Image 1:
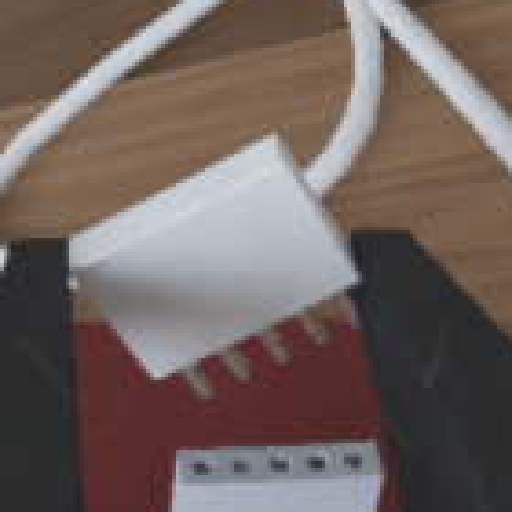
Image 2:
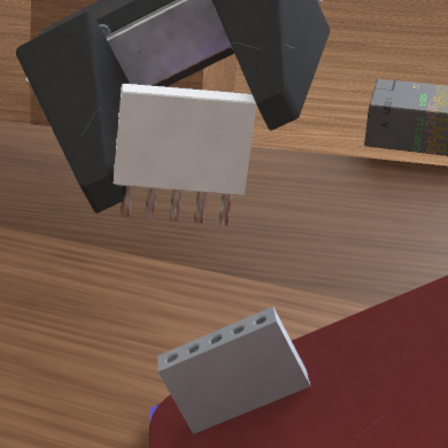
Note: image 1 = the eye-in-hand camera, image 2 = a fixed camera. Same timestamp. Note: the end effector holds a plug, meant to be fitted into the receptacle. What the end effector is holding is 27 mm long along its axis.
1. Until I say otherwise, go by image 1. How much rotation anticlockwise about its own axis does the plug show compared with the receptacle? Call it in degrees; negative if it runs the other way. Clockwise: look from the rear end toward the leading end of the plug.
+1

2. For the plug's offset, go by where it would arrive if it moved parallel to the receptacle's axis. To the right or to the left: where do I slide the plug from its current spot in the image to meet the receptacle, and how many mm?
To the right, 1.7 mm

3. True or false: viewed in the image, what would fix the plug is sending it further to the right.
True

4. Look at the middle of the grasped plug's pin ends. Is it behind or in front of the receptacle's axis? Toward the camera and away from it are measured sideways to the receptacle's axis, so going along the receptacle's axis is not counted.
in front

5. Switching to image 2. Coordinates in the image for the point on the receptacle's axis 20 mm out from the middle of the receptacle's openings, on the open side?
(172,260)

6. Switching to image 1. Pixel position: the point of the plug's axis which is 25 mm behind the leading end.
(181,216)

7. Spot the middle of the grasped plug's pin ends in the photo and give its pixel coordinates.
(283,355)

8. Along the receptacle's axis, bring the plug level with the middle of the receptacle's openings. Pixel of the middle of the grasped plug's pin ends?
(261,497)

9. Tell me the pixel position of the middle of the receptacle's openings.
(280,463)

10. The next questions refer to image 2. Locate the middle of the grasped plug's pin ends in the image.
(174,219)

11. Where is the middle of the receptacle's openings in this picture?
(215,339)

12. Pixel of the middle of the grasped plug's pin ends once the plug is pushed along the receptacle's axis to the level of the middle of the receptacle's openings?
(227,319)

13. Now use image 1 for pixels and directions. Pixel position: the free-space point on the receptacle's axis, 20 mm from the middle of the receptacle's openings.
(297,355)

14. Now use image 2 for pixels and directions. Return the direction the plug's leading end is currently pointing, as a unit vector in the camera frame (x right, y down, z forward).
[-0.07, 0.94, 0.34]

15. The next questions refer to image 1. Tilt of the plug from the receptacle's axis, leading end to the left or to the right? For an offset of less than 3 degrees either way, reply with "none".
right

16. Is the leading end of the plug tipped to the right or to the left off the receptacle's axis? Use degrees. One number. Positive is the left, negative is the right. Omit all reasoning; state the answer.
-31

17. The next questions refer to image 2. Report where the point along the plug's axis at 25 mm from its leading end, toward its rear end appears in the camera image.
(187,103)

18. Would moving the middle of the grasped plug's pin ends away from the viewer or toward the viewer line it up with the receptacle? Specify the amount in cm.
toward, 0.54 cm
